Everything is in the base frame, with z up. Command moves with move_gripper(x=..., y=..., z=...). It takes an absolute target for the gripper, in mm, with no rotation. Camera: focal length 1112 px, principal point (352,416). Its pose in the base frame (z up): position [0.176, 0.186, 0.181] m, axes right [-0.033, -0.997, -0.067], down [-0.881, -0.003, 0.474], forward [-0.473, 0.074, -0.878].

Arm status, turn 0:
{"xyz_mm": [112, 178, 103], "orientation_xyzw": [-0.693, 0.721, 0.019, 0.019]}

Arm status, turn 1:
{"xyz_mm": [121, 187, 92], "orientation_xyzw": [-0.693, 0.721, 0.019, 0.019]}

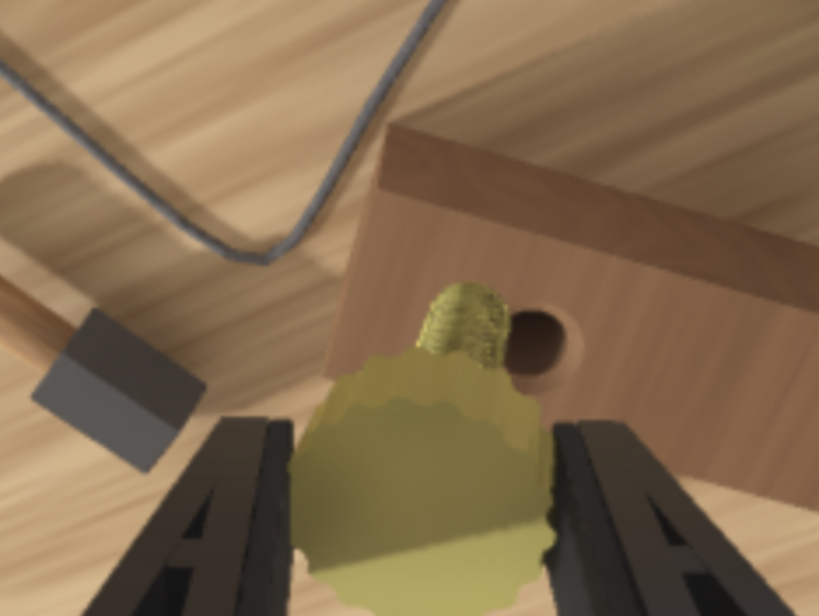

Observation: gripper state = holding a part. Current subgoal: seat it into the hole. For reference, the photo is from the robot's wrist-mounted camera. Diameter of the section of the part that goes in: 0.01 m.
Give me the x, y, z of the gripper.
[121, 187, 92]
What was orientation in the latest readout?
[-0.693, 0.721, 0.019, 0.019]
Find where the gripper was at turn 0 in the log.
[112, 178, 103]
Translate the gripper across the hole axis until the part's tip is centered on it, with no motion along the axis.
move_gripper(x=108, y=178, z=92)
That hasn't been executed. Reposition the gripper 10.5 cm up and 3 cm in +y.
move_gripper(x=121, y=217, z=197)
